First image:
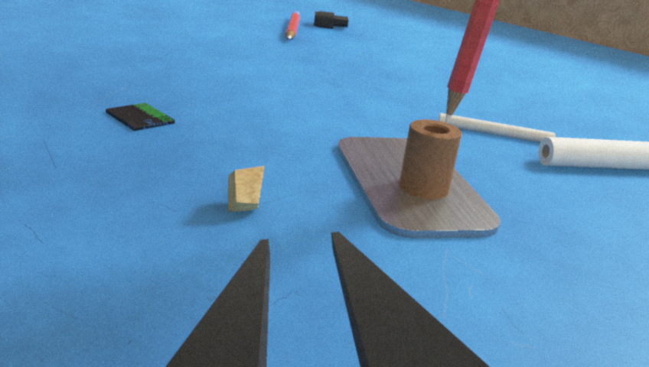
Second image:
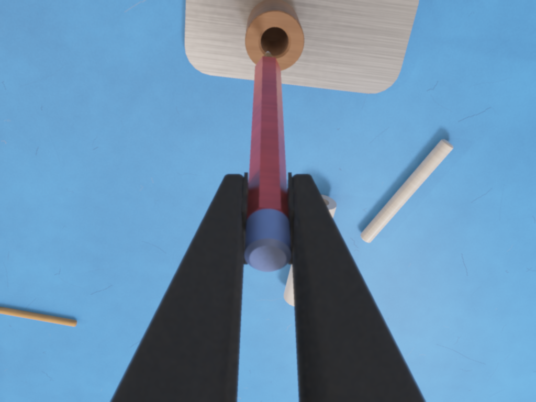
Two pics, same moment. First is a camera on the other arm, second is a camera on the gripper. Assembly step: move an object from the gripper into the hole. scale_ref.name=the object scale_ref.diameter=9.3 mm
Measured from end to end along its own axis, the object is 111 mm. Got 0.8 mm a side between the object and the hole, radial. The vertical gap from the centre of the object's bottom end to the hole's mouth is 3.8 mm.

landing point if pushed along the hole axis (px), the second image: x=267, y=50
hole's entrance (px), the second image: x=274, y=42
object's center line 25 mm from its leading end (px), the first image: x=464, y=67
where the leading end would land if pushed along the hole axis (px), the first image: x=444, y=130
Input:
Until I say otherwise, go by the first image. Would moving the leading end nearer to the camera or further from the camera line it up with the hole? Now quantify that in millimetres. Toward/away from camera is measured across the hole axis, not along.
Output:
0.7 mm further
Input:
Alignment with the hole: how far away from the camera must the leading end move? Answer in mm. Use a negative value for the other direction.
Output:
0.7
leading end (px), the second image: x=267, y=52
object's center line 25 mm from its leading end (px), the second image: x=267, y=79
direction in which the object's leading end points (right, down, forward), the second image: [0.00, -0.62, 0.79]
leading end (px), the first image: x=446, y=122
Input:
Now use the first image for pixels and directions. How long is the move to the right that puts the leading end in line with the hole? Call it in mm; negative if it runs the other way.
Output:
-4.0
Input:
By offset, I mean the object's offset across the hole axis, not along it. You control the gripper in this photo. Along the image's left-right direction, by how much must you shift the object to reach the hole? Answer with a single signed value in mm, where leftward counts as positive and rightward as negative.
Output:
+4.0 mm
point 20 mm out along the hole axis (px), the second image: x=276, y=54
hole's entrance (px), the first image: x=435, y=128
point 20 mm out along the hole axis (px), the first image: x=444, y=84
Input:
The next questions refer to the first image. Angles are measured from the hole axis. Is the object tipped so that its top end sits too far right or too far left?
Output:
right
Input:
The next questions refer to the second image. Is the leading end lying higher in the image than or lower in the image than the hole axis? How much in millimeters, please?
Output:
3.0 mm lower
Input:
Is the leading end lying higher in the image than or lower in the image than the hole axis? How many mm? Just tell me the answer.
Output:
3.0 mm lower
